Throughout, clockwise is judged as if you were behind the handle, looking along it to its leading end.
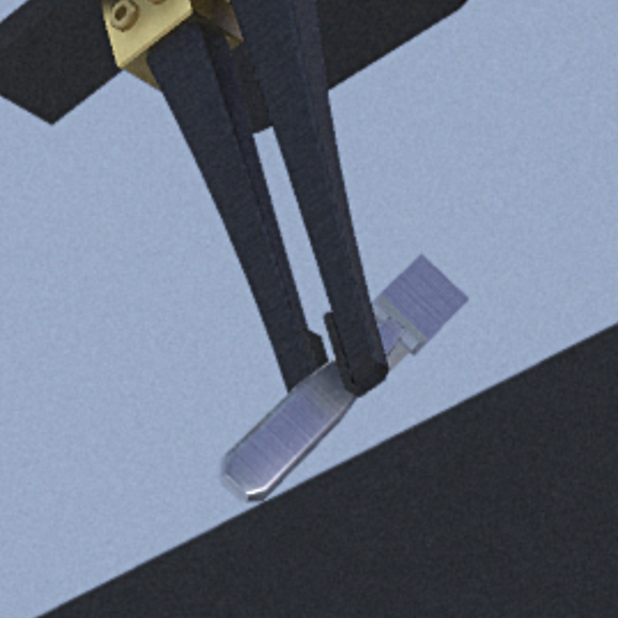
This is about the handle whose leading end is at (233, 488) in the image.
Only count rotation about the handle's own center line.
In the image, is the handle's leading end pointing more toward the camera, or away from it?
toward
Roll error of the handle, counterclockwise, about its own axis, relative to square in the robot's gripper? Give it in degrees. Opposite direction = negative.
-10
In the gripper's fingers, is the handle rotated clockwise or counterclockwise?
clockwise
